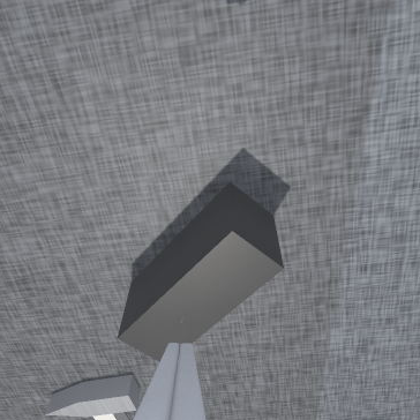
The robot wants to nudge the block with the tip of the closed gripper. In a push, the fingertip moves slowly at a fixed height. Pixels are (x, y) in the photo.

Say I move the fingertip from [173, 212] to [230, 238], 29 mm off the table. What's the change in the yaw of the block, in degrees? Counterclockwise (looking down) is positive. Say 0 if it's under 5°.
-25
